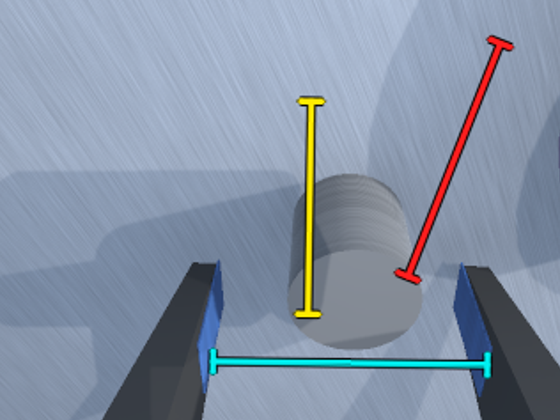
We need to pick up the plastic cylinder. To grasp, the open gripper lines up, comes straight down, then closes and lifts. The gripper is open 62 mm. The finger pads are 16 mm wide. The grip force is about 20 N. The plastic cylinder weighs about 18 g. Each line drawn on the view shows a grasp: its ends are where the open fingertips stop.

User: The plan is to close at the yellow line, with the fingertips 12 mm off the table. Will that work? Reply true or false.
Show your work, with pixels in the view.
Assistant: Open fingertips: [307, 314] and [311, 101]
Way in: clear.
The fingers overlap it by 18 mm from their tips.
Width at the pads: 28 mm
Once gripped, the pads press on it about 10° from head-on.
Weight: about 18 g
Center of mass: [351, 257], 10 mm horizontally from the middle of where it's gripped
The pads can hold that.
Answer: true
